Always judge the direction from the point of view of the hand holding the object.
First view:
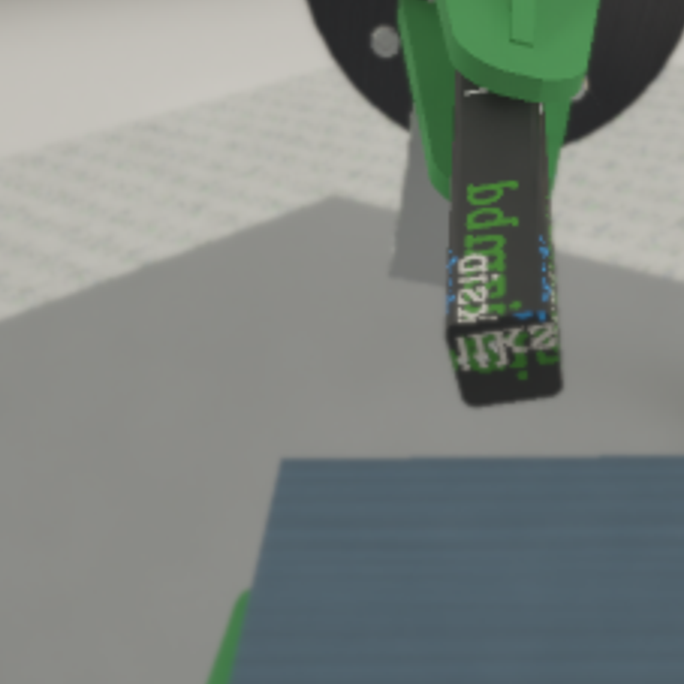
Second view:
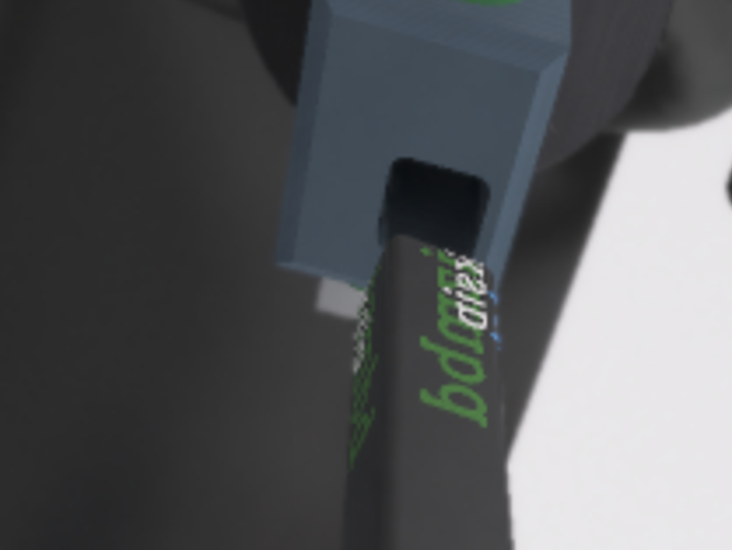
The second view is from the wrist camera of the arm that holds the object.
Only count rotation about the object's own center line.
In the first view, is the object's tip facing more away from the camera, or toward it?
Toward
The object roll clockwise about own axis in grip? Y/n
Yes
